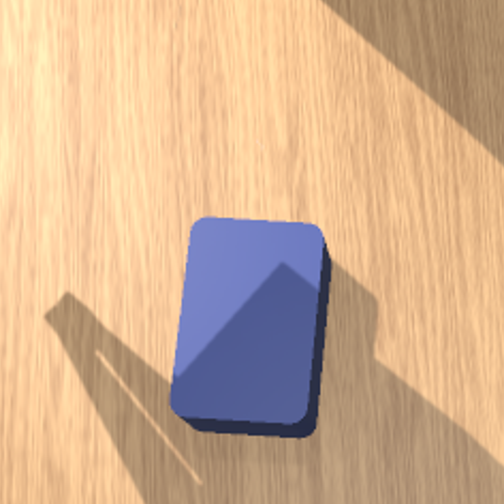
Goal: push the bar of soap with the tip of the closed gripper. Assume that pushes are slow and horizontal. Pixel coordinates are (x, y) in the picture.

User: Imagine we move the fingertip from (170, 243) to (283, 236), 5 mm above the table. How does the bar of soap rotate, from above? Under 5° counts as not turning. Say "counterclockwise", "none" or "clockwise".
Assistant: clockwise
